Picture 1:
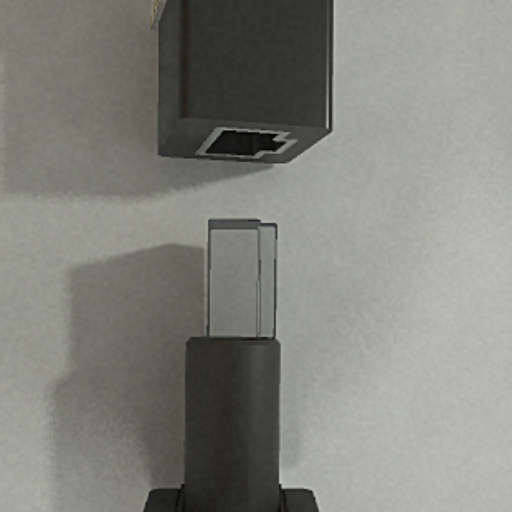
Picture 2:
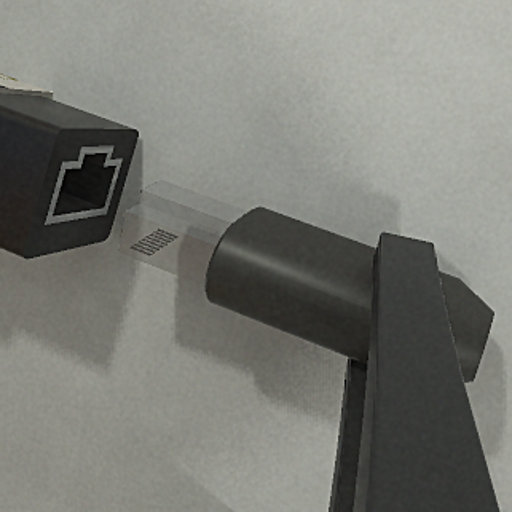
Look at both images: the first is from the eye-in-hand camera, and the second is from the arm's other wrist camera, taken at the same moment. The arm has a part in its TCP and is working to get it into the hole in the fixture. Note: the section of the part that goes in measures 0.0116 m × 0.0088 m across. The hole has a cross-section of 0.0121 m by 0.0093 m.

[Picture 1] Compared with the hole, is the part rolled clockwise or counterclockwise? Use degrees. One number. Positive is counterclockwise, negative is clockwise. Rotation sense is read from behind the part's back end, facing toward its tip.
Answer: 14
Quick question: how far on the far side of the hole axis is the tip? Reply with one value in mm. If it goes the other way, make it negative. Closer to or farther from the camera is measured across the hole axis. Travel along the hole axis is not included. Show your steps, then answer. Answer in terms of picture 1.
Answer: Picture 1: tip at [234, 224], hole at [239, 143]
Picture 2: tip at [144, 217], hole at [85, 189]
Let g be the gap along the axis, d the offset away from picture 1's camera, and s the offset to the right in picture 1
s ≈ -0.6 mm
In picture 1 it looks 10.3 mm out along the axis: 0.97 g + 0.25 d = 10.3
In picture 2 it looks 0.7 mm across the axis (down is positive): -0.51 d - 0.86 s = 0.7
Solving: g = 10.7 mm, d = -0.4 mm
Answer: -0.4
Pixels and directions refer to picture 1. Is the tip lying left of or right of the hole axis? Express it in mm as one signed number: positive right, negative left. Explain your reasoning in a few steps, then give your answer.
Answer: Tip at [234, 224], hole at [239, 143]
Gap along the axis ≈ 10.7 mm
Pushed straight in, it lands at [234, 143]
Its miss has a component of 4.9 px left
Scale that way ≈ 7.57 px/mm
Offset = 4.9 / 7.57 = 0.6 mm
Answer: -0.6
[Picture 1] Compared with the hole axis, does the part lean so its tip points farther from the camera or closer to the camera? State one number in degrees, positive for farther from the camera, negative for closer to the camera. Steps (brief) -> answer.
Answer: Tip at [234, 224]
30 mm back along its center line: [231, 451]
If it were straight, that would be at [233, 452]
The difference has a component of 0.8 px farther from the camera
At about 1.25 px/mm, that's 0.8 / 1.25 = 0.6 mm
Its back end leans asin(0.6 / 30) = 1° that way, so its tip points closer to the camera
Answer: -1
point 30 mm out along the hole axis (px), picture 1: [238, 370]
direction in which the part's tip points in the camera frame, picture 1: [0.01, -1.00, -0.02]
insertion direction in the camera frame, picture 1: [0.00, -1.00, 0.00]
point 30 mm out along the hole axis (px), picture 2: [261, 257]
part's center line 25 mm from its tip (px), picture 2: [297, 275]
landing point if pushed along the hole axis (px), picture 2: [83, 194]
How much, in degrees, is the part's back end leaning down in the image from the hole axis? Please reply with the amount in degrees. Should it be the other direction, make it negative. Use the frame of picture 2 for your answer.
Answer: 0
